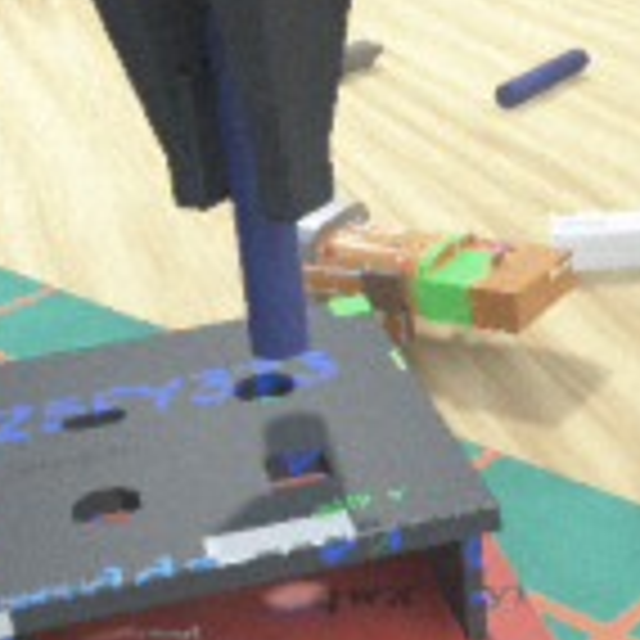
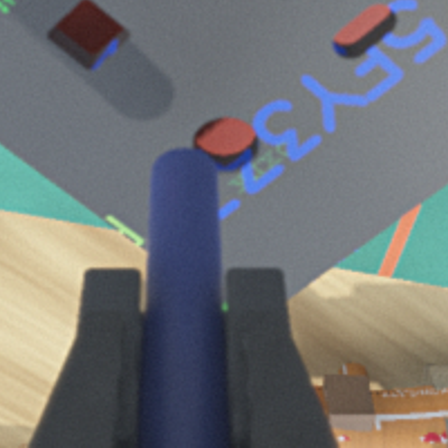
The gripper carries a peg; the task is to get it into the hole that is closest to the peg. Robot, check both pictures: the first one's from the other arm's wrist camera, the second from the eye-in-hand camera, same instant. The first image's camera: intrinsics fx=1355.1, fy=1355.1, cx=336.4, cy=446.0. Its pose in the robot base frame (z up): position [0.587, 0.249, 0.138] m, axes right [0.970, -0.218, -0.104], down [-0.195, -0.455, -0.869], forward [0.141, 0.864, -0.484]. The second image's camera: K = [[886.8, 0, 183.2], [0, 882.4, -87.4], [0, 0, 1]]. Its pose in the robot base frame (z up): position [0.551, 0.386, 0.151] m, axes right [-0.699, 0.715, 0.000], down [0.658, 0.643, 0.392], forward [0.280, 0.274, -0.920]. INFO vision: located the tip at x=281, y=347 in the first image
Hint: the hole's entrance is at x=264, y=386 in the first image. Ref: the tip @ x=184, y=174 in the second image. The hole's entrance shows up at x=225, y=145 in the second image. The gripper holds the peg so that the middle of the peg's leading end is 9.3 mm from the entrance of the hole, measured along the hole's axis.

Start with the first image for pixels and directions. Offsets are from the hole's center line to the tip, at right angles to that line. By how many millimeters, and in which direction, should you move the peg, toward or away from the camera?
5.7 mm away from the camera
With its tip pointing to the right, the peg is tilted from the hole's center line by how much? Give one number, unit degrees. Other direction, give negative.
-1
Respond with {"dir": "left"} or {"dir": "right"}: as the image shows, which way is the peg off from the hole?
{"dir": "right"}
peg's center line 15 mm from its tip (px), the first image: x=270, y=259
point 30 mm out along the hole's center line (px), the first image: x=239, y=216
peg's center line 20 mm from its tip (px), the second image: x=184, y=282
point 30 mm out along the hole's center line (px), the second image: x=235, y=297
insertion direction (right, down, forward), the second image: [0.00, -0.39, 0.92]
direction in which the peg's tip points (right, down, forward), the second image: [0.00, -0.41, 0.91]
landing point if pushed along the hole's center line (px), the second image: x=184, y=134
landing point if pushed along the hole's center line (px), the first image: x=288, y=398
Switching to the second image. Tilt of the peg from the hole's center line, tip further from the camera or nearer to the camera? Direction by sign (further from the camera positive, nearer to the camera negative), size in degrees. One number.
-1
